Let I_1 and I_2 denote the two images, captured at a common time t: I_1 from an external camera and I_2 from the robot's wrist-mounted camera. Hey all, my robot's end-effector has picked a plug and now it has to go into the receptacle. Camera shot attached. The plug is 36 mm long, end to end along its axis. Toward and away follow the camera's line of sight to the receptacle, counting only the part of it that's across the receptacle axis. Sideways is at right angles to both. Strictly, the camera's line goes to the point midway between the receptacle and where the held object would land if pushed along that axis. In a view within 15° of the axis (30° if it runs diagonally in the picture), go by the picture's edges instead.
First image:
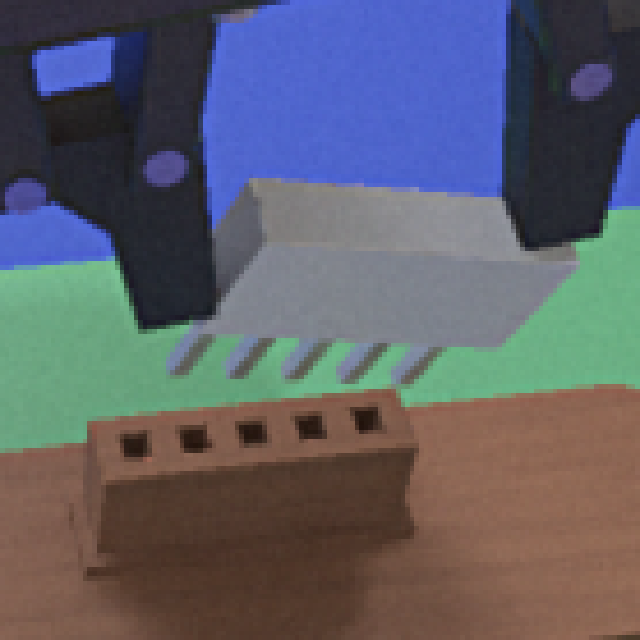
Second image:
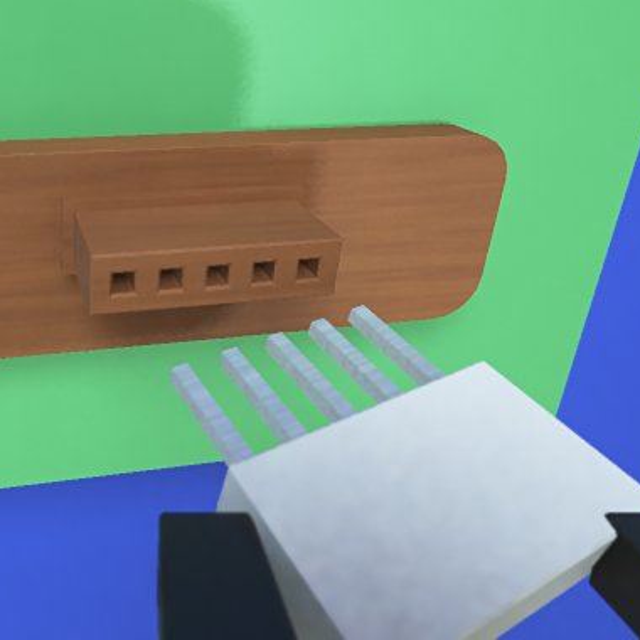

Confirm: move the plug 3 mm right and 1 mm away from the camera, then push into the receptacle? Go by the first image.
No. That move goes the wrong way. Swing the plug's back end 18° left and 4° away from the camera, pivoting on its leading end. Move the plug 3 mm left and 1 mm away from the camera. Then guide it straight in.
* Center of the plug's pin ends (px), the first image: [290, 373]
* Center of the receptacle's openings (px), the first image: [254, 432]
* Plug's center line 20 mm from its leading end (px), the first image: [359, 292]
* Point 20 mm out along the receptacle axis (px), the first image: [273, 335]
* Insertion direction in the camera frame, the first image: [-0.05, 0.65, 0.76]
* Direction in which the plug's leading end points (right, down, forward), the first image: [-0.33, 0.51, 0.80]
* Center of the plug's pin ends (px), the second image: [273, 340]
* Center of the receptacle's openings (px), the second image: [219, 277]
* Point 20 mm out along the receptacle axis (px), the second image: [277, 356]
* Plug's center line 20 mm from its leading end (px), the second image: [387, 464]
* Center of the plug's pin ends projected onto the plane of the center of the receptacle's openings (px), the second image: [232, 286]
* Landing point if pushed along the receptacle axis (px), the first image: [275, 441]
